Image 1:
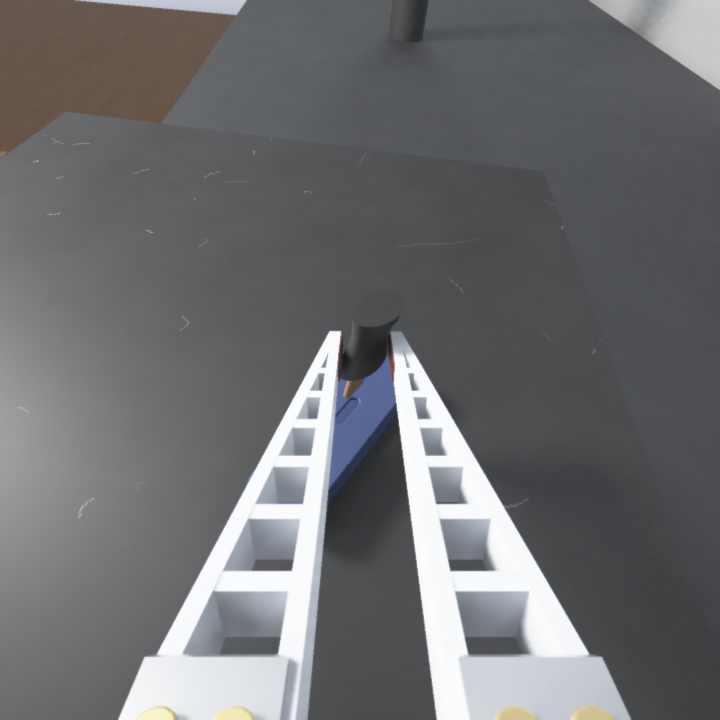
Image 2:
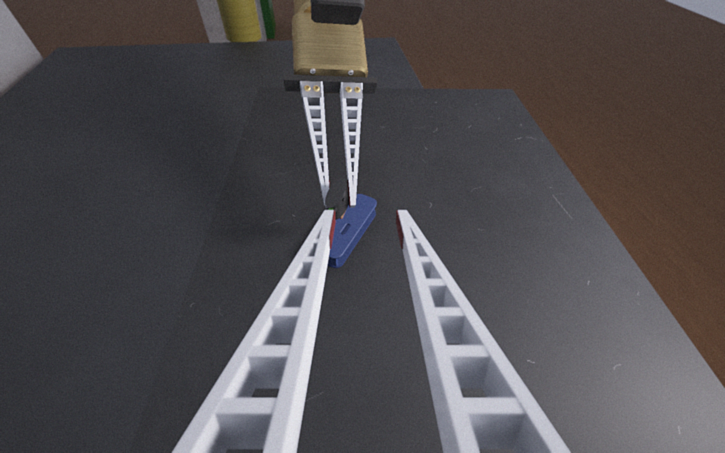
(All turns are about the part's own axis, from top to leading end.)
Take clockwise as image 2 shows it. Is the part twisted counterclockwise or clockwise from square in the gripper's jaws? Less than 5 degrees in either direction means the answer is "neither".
clockwise
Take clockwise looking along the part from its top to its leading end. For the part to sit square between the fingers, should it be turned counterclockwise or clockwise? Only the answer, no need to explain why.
counterclockwise
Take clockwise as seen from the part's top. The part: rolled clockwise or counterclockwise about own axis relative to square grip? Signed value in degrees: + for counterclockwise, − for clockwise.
-29
